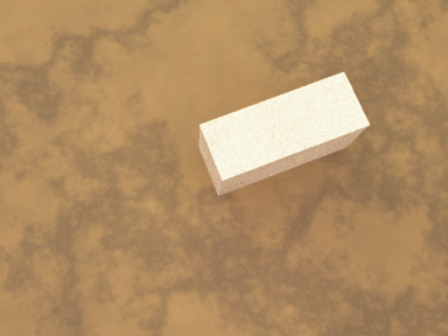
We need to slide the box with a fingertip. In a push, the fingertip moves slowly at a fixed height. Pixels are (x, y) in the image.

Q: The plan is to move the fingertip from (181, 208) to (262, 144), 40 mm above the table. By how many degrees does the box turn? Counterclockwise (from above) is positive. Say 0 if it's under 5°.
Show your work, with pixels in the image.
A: In the image, it goes mostly right.
The center of mass is at (278, 136). Projected to the push's height, it's at (282, 128).
The push's line passes through the center of mass.
Pushing right, through the center of mass, slides it with almost no turn.
Answer: 0
